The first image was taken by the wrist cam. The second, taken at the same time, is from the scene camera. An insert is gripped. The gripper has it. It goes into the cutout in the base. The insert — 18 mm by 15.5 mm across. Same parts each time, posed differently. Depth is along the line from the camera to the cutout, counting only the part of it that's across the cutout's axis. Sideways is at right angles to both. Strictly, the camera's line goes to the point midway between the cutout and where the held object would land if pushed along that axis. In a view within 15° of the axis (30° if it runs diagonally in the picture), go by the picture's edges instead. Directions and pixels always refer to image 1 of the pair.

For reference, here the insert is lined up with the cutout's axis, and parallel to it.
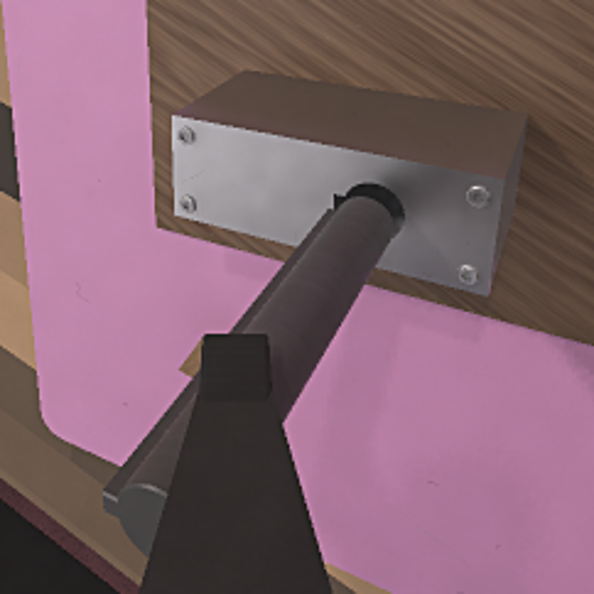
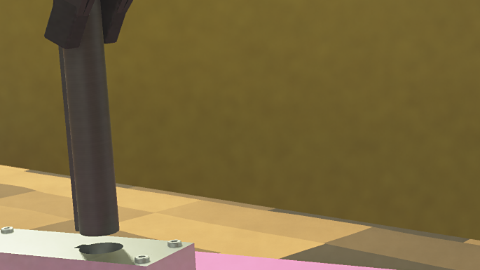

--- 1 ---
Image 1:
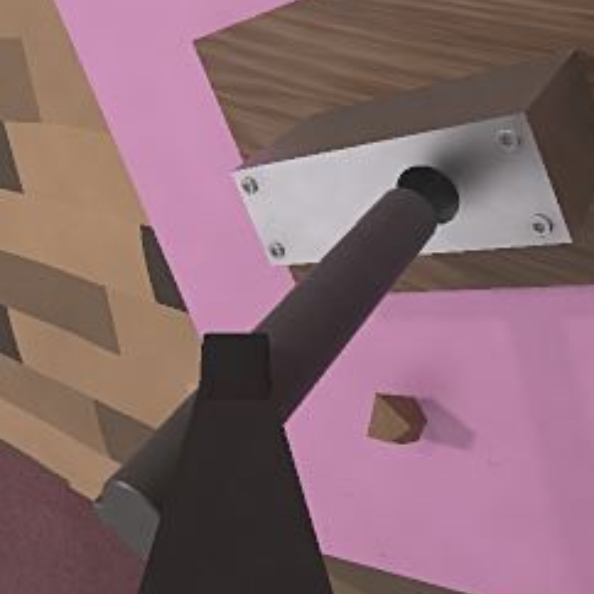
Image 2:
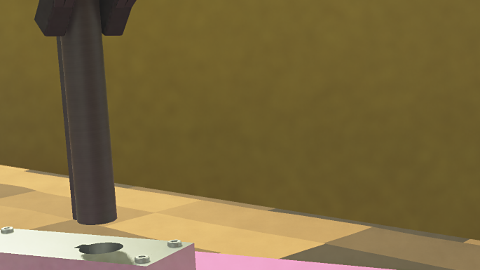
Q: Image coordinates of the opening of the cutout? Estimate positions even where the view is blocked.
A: (427, 195)
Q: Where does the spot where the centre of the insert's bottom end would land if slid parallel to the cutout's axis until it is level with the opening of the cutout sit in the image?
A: (424, 195)

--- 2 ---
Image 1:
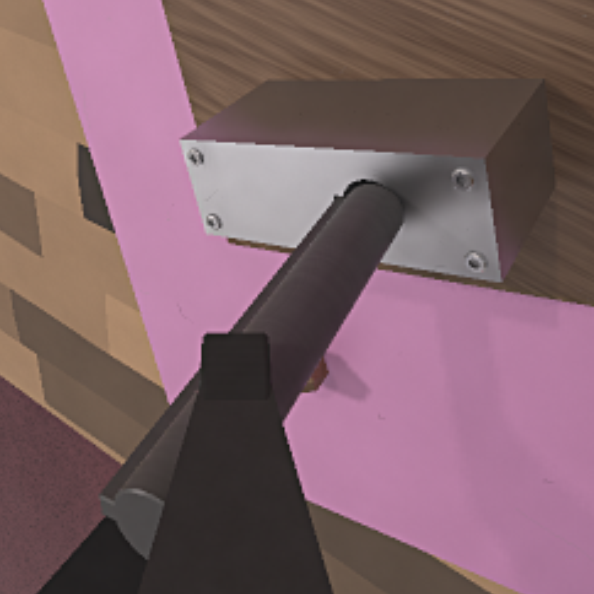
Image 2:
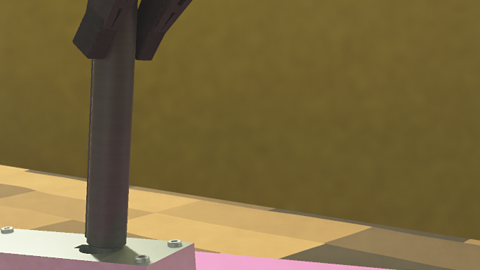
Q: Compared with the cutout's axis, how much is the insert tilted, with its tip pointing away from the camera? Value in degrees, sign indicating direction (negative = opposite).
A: 7
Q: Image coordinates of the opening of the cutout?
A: (372, 208)
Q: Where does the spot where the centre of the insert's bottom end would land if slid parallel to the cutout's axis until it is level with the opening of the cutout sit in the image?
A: (378, 206)

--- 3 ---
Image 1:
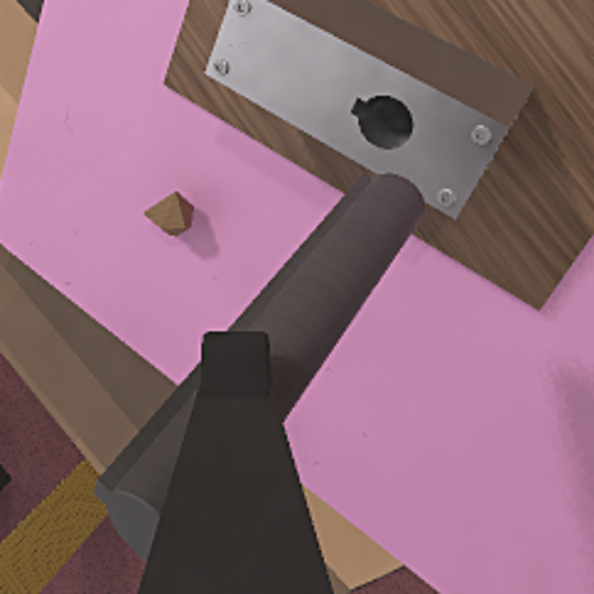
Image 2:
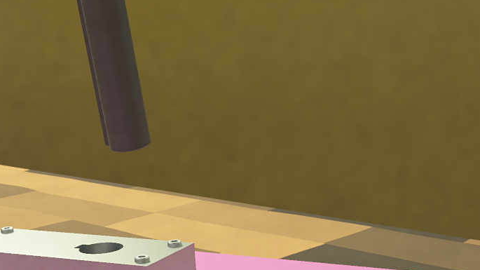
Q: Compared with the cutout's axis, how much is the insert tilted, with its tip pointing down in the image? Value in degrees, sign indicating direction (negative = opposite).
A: -9
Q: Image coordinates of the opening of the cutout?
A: (385, 122)
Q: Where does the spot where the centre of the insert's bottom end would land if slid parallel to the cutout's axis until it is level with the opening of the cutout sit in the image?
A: (437, 149)
